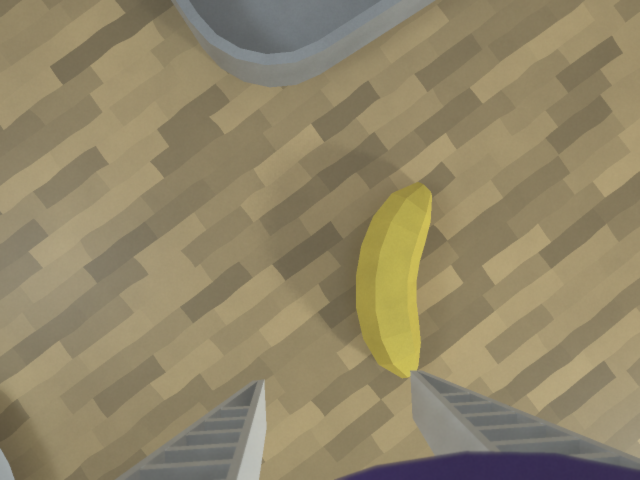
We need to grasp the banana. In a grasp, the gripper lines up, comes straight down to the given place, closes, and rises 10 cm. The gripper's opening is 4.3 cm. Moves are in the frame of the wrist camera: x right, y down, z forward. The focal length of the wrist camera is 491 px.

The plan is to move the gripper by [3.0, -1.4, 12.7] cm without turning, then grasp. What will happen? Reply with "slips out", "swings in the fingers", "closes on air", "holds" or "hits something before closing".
holds

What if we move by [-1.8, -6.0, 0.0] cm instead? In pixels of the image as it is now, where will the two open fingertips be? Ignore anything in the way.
[204, 199] and [351, 192]

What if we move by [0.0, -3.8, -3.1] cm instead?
[250, 282] and [435, 273]

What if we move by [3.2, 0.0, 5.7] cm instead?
[360, 356] and [463, 350]

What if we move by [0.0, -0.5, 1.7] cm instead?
[271, 369] and [401, 361]
